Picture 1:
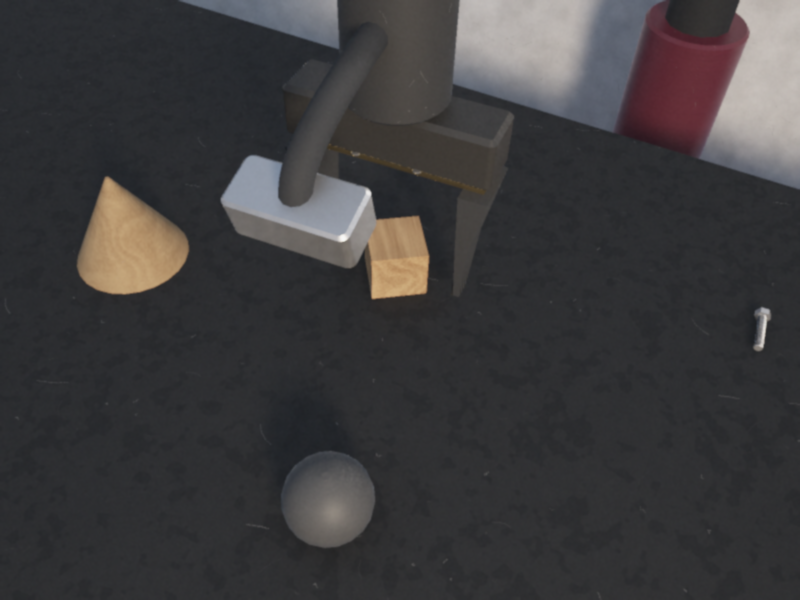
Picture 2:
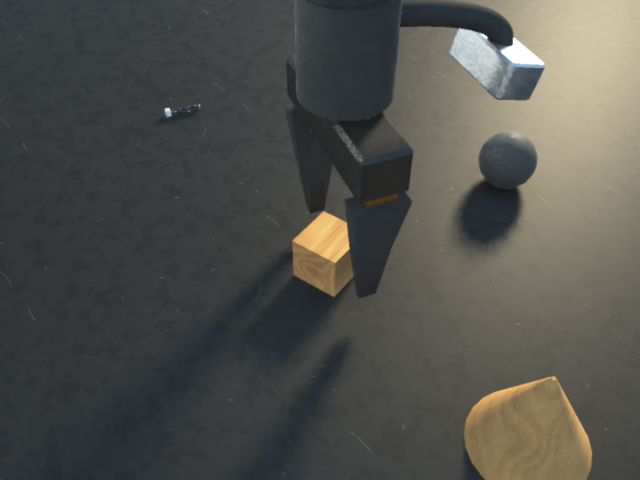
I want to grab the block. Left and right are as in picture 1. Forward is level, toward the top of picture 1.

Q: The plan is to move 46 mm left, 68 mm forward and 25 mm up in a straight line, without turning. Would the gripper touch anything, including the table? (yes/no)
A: yes
